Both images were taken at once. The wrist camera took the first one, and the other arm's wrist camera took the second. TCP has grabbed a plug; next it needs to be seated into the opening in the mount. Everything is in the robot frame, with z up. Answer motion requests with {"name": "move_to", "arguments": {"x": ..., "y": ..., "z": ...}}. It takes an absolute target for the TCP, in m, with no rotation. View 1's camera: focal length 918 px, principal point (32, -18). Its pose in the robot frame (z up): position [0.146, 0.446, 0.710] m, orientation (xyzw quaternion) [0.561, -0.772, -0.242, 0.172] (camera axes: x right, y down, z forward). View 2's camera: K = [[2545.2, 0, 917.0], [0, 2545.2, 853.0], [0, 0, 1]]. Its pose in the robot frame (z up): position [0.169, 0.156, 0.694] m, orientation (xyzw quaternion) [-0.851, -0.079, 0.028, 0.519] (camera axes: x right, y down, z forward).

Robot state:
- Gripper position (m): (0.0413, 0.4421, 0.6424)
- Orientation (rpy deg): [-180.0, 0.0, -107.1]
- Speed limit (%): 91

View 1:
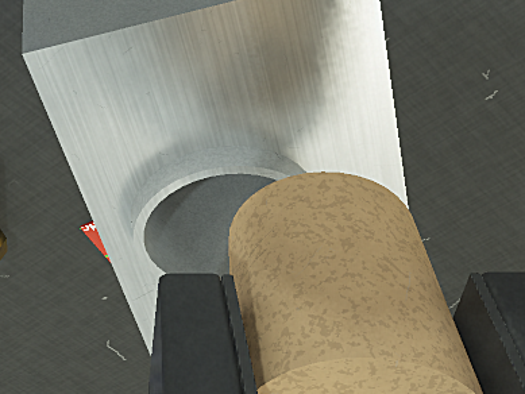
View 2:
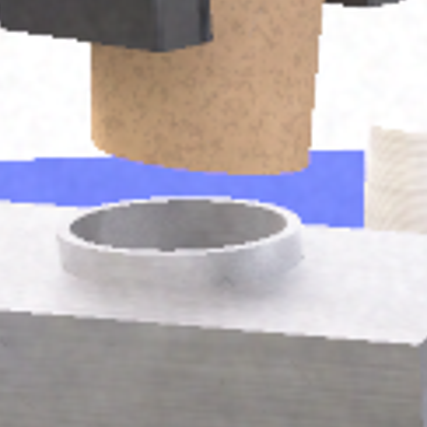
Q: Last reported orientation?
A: [-180.0, 0.0, -107.1]

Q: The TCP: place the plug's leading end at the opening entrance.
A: {"name": "move_to", "arguments": {"x": 0.0318, "y": 0.4546, "z": 0.6305}}
